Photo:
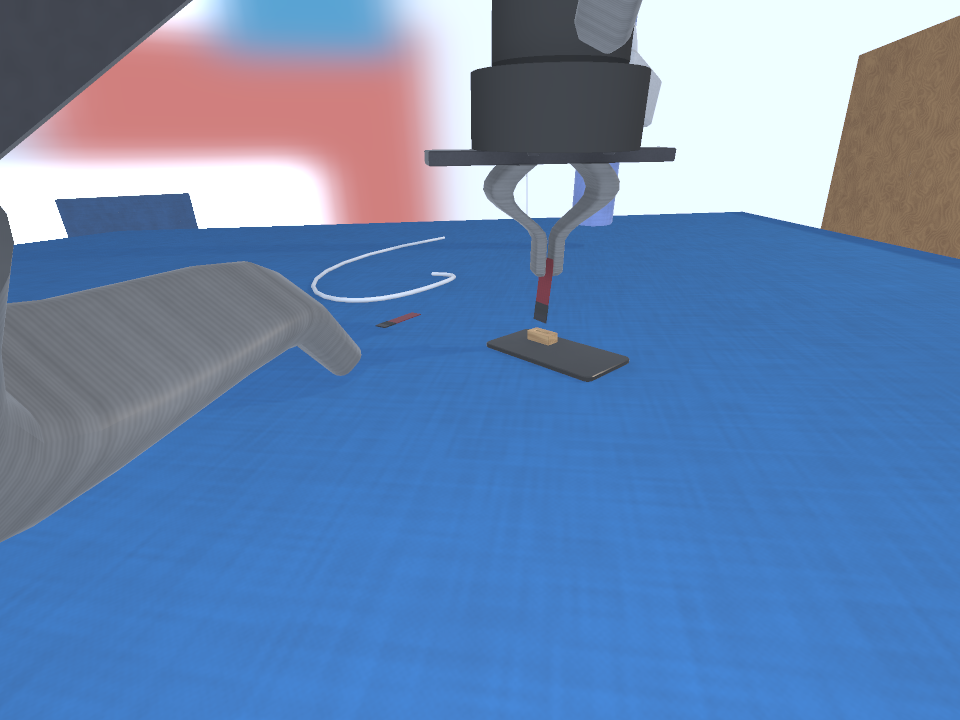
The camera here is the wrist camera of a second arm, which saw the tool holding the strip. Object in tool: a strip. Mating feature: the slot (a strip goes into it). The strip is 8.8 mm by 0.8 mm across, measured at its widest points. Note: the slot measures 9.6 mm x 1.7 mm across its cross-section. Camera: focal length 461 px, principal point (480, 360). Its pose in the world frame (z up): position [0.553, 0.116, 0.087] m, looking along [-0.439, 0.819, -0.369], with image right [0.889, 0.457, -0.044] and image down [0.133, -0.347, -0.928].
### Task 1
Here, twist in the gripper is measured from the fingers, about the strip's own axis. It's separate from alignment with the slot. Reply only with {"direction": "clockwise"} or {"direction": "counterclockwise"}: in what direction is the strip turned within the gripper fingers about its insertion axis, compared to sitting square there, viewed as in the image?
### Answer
{"direction": "counterclockwise"}
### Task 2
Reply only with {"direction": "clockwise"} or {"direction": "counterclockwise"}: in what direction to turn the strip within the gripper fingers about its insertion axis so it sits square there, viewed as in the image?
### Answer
{"direction": "clockwise"}
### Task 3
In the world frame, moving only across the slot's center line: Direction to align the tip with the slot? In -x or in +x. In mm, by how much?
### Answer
+x, 1.6 mm
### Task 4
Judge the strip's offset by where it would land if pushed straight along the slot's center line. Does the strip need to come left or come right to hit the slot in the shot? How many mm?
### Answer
Right, 1.3 mm
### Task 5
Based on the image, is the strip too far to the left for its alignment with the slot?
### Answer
Yes
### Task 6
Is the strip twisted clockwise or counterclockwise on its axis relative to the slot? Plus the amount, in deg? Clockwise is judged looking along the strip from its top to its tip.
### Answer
Can't tell exactly from this view: probably between 9.0 deg clockwise and 20.0 deg counterclockwise. I'd look again from closer, or from another side.
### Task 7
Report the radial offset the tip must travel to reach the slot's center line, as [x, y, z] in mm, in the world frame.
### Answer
[1.6, -0.6, 0.0]
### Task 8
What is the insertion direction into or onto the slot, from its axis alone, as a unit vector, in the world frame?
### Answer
[0.00, 0.00, -1.00]
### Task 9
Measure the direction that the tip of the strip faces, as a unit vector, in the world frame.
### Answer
[-0.12, -0.02, -0.99]
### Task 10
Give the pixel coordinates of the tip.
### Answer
(539, 320)
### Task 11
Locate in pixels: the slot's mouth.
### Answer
(542, 331)
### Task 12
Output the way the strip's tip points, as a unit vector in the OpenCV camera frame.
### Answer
[-0.07, 0.91, 0.40]
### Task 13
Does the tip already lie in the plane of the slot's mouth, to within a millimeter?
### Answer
no
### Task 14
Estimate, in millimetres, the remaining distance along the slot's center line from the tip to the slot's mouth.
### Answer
5.7 mm
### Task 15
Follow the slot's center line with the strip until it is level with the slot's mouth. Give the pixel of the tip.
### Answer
(539, 331)
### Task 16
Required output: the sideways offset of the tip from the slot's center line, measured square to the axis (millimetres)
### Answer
1.7 mm
